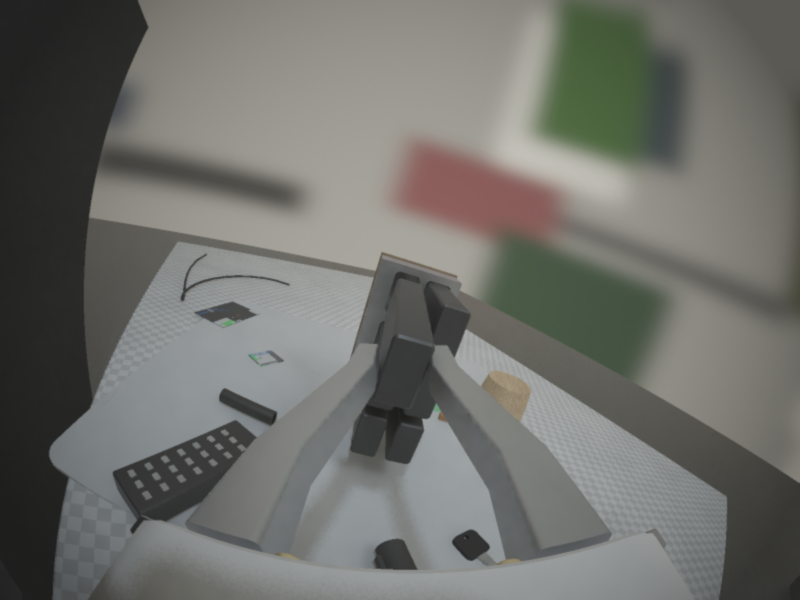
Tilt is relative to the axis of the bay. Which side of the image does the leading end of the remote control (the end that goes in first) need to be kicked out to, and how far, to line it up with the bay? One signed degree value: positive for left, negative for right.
3°
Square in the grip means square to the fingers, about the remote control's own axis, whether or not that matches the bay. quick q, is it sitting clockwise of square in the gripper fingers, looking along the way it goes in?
yes
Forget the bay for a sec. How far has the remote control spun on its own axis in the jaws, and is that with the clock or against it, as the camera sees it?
16 degrees with the clock
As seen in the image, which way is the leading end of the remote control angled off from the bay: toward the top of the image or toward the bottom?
top
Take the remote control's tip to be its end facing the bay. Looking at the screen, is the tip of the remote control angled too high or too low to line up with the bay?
Too high
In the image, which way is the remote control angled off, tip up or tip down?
Tip up
